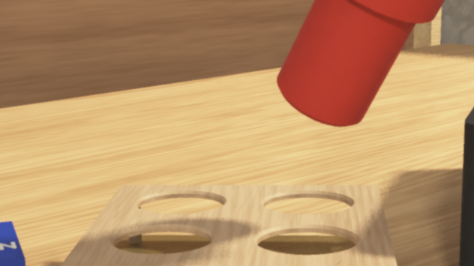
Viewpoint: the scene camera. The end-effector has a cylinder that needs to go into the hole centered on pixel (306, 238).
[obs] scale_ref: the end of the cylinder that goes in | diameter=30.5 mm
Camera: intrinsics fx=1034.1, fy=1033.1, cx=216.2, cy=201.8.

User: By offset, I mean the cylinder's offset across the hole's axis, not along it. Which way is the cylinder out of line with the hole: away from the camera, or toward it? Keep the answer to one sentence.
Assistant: It is out of line away from the camera.

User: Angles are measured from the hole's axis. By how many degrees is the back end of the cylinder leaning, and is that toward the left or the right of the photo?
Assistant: 25°, toward the right.

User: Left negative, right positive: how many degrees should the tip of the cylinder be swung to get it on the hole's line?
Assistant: 25°

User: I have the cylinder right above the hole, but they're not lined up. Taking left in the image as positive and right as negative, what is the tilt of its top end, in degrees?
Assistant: -25°

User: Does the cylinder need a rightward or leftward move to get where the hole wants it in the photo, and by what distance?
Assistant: Leftward, 4 mm

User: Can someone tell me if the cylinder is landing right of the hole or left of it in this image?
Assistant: It's landing right of it.

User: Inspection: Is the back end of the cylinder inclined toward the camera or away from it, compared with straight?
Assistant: The back end is inclined 19° toward the camera.
